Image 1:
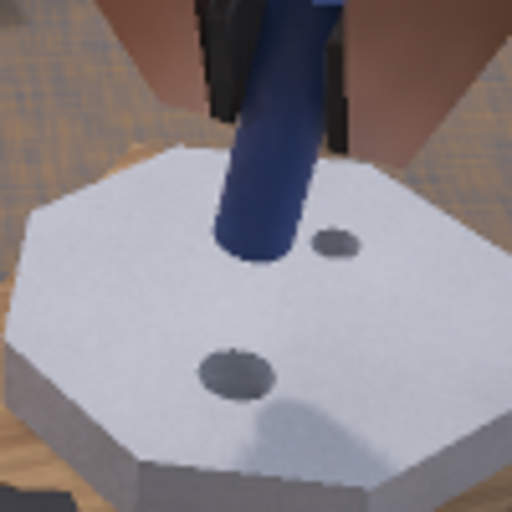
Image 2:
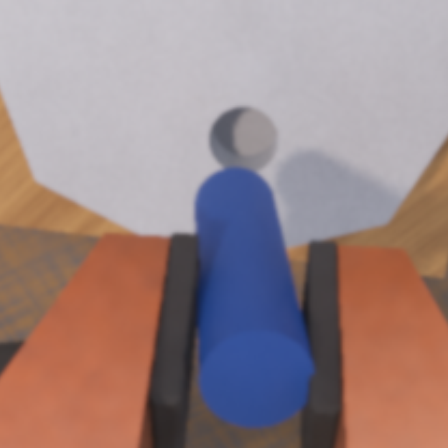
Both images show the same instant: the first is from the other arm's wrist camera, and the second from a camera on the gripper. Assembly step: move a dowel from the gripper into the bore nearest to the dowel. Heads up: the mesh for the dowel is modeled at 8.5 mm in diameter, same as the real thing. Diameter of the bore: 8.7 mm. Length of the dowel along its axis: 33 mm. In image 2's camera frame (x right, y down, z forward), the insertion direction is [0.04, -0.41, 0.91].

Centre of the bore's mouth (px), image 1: [236, 374]
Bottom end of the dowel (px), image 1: [253, 235]
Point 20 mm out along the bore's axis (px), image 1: [256, 238]
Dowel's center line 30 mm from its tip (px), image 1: [313, 2]
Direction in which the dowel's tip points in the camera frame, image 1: [-0.01, 0.71, 0.70]
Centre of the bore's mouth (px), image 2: [243, 140]
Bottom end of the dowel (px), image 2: [234, 205]
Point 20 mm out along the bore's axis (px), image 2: [237, 198]
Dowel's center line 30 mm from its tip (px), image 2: [254, 358]
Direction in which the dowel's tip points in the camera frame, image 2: [-0.05, -0.44, 0.90]
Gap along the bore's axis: 21 mm
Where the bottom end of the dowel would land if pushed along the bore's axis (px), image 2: [241, 145]
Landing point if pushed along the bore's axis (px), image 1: [232, 377]
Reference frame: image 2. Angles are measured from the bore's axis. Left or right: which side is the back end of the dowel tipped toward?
Right
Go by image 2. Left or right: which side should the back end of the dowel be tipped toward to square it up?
Left
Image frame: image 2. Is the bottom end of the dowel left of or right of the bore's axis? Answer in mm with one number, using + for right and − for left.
0
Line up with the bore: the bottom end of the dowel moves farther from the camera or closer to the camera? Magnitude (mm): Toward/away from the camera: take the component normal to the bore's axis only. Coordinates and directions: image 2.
Closer, 1 mm
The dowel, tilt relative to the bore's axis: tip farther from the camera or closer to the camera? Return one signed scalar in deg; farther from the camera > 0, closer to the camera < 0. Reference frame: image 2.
-1
